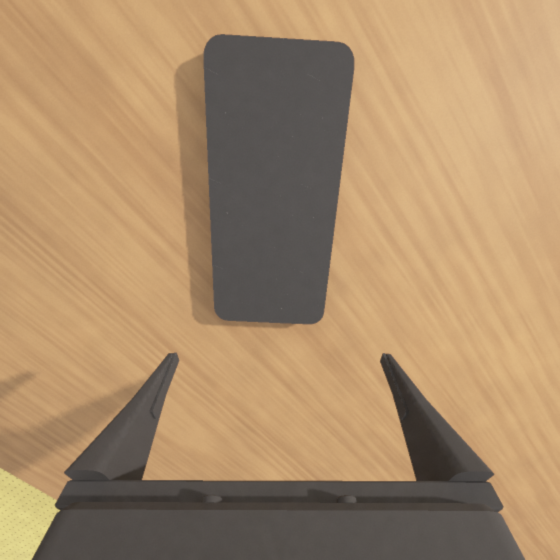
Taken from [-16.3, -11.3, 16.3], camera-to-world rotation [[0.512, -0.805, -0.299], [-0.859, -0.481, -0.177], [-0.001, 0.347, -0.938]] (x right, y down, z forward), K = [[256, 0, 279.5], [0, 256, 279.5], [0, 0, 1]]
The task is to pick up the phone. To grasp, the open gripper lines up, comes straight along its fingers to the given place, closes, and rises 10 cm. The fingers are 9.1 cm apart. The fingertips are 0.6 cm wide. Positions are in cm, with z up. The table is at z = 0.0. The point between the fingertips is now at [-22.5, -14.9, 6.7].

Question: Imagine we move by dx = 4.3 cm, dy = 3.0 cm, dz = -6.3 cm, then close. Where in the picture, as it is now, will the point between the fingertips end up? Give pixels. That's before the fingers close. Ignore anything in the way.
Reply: [273, 220]

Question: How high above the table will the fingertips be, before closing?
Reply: 0.4 cm

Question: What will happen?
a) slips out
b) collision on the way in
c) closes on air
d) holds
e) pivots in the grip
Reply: d

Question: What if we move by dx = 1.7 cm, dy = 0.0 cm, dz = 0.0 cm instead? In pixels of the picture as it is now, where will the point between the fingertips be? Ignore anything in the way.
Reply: [300, 327]

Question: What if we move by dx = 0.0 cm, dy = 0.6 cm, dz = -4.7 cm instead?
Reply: [271, 305]

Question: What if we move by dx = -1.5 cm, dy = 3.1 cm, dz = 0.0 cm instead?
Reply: [203, 351]

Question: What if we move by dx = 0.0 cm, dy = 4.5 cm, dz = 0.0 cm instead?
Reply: [187, 310]

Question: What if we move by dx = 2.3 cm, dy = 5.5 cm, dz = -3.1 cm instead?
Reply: [208, 236]

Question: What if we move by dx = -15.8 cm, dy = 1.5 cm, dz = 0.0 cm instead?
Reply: [128, 527]

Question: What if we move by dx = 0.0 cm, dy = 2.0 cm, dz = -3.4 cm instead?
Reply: [249, 302]
